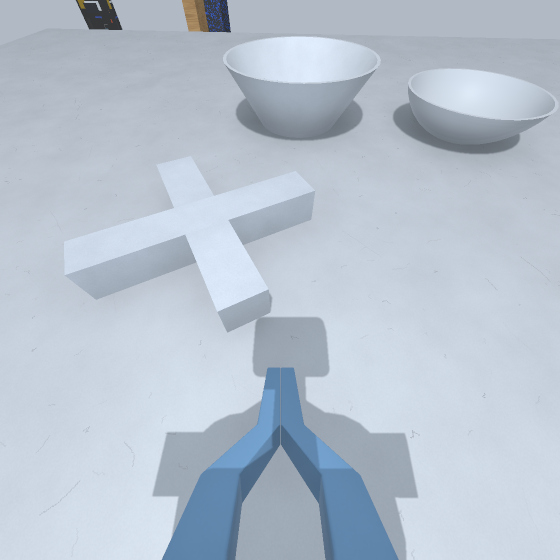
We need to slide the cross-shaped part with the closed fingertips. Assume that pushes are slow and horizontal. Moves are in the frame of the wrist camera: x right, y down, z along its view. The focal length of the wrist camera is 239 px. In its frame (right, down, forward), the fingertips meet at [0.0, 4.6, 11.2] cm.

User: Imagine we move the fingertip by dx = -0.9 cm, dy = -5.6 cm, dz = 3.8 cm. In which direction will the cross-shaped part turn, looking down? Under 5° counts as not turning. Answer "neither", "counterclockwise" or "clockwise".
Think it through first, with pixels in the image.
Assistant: The push goes from [280, 376] to [266, 263].
In the image, it goes mostly up.
The center of mass is at [205, 229]. Projected to the push's height, it's at [203, 222].
The push's line passes right of the center of mass.
Pushing up, right of the center of mass, turns it counterclockwise.
Answer: counterclockwise
